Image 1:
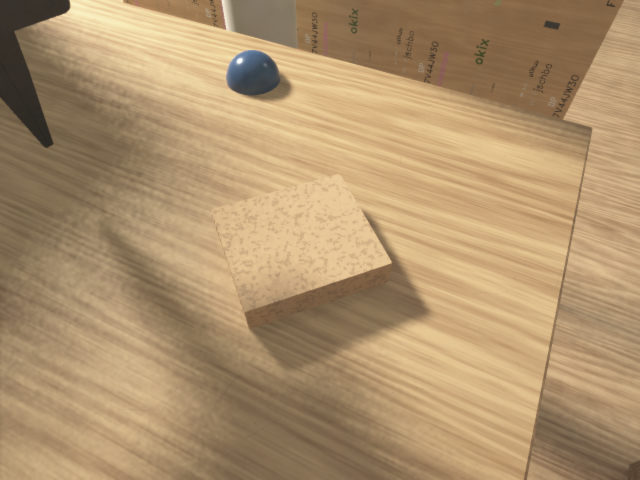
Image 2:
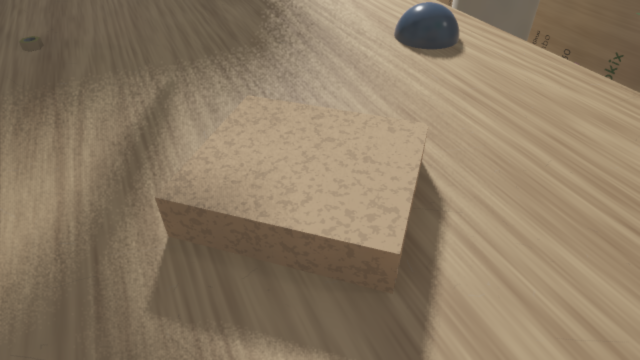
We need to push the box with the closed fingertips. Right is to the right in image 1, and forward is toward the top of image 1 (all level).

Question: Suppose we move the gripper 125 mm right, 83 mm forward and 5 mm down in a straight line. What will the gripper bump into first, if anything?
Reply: Nothing
